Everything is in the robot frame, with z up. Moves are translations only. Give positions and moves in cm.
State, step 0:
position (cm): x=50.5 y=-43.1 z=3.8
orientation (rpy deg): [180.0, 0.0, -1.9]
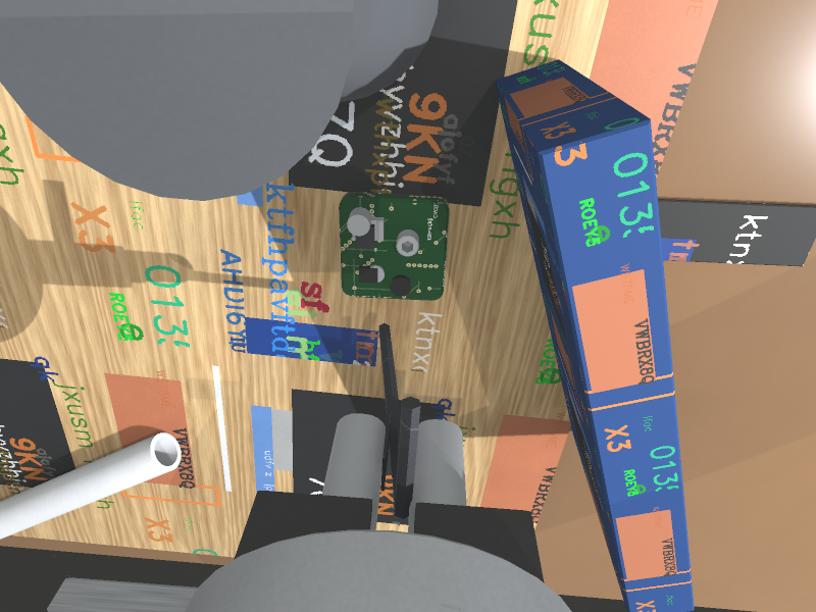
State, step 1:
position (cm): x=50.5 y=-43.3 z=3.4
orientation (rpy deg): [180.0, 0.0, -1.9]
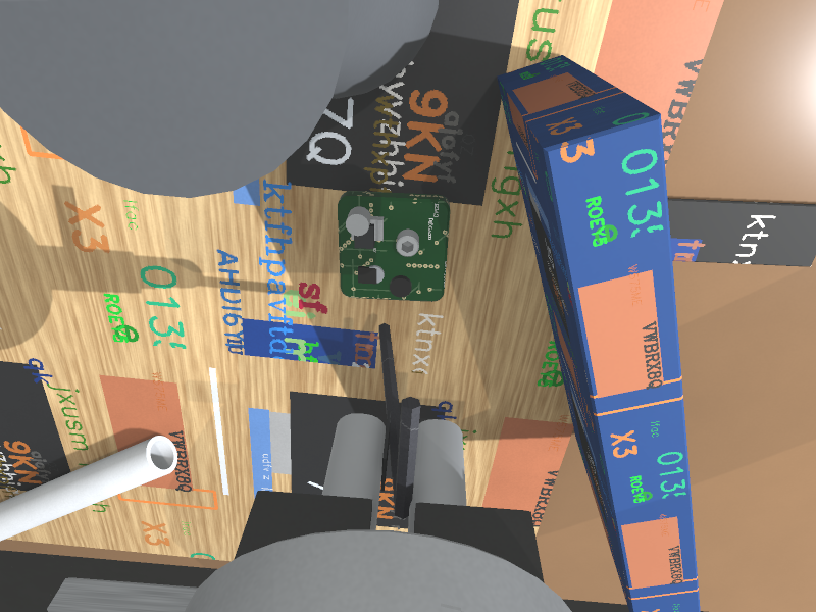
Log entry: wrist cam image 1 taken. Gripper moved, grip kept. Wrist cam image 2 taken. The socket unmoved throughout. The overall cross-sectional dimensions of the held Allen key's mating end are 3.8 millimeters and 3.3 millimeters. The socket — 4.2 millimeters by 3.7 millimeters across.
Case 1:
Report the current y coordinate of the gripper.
-43.3
